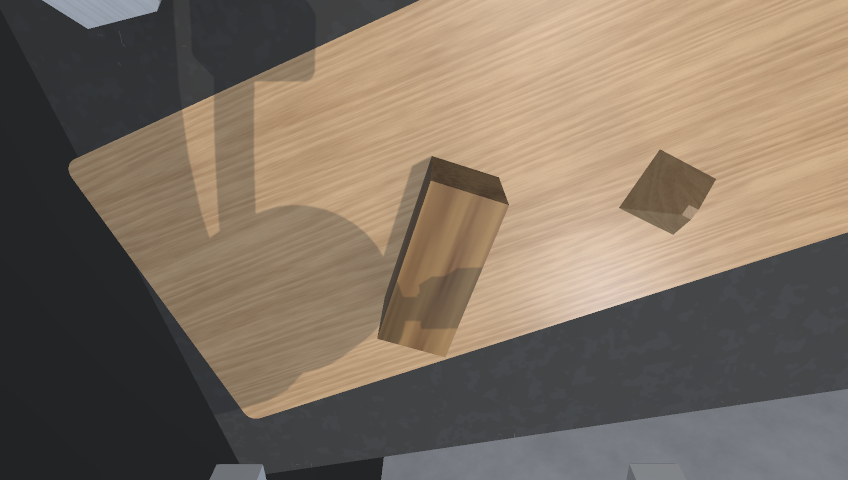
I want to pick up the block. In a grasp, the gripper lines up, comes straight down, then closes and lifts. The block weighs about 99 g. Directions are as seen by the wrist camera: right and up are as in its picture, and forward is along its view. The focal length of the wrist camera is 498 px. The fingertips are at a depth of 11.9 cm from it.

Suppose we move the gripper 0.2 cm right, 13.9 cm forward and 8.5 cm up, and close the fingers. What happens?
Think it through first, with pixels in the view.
Open fingertips: (355, 187) and (519, 184)
Their height above the table: 2.3 cm
Way in: clear.
The fingers overlap it by 2.0 cm from their tips.
Width at the pads: 4.1 cm
Once gripped, the pads press on it about 5° from head-on.
Weight: about 99 g
Center of mass: (438, 257), 4.4 cm horizontally from the middle of where it's gripped
The pads can hold that.
Answer: It's held firmly, and lifts cleanly.
